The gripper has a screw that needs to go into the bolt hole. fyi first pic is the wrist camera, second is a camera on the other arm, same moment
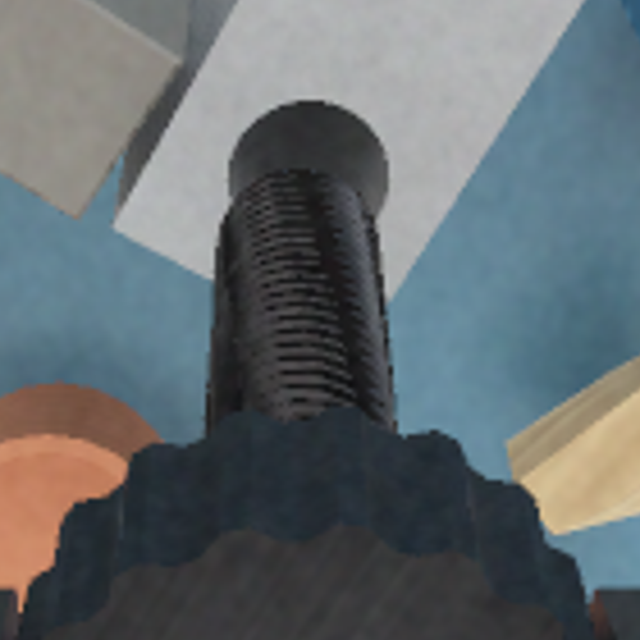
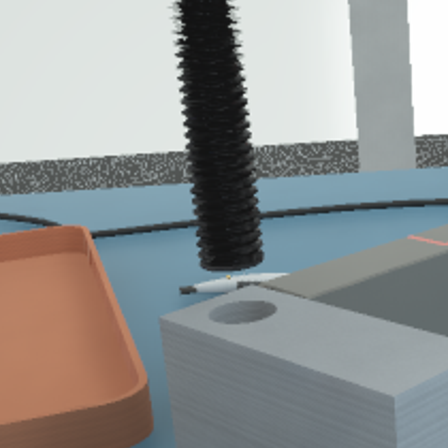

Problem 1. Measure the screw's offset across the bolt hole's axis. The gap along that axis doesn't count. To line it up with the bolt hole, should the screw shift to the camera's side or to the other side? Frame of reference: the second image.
the camera's side
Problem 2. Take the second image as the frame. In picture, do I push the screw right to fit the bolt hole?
Yes
